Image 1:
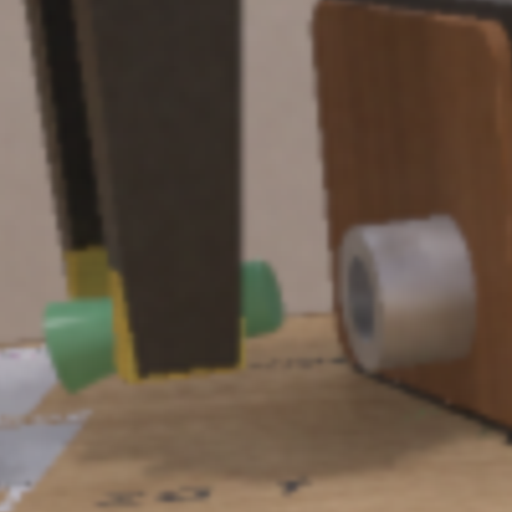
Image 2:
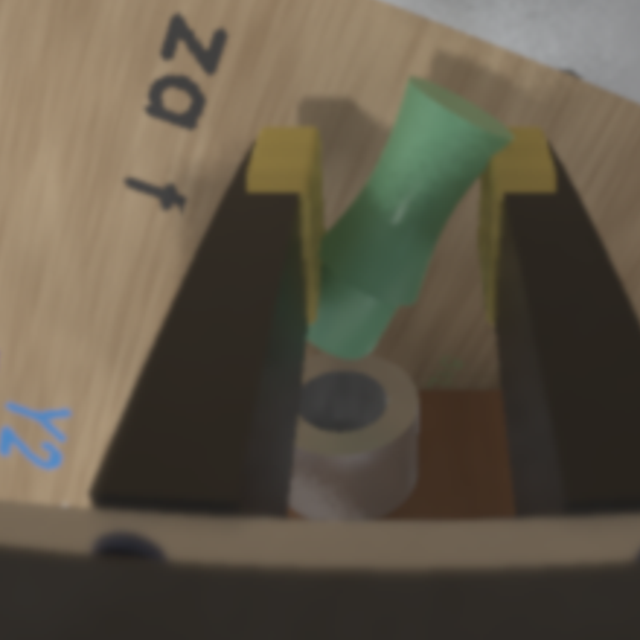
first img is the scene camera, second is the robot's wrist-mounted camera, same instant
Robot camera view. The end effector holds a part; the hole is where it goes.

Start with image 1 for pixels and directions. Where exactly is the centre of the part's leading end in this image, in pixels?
(272, 293)

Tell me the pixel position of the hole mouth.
(361, 299)

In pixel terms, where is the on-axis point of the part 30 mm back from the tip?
(81, 342)

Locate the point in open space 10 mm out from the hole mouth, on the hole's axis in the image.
(296, 307)

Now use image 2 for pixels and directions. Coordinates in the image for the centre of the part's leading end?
(330, 334)

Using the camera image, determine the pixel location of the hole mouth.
(341, 400)

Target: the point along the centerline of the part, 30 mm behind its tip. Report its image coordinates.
(448, 129)

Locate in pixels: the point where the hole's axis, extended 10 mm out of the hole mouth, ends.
(338, 344)

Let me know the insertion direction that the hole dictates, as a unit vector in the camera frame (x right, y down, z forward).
[0.00, 0.87, 0.49]

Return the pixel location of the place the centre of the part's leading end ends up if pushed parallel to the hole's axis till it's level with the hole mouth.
(334, 413)

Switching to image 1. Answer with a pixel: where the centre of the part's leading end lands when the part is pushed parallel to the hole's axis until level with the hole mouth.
(361, 282)

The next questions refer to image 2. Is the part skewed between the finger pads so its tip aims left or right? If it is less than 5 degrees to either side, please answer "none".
Left

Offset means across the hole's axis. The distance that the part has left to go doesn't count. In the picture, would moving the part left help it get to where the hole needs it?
No

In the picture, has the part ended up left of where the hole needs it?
Yes

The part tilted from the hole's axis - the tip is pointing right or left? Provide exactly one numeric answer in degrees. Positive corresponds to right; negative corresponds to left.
-29.8

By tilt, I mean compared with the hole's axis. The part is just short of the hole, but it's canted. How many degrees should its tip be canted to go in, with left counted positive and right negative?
-29.8°

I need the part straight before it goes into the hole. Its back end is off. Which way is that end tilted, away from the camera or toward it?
Away from the camera.

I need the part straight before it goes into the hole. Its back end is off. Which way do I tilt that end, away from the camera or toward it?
Toward the camera.

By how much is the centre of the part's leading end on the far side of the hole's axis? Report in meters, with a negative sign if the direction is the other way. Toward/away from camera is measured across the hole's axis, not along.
-0.0024

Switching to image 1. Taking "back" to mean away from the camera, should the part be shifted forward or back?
back

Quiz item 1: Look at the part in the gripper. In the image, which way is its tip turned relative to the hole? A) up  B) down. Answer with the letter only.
A
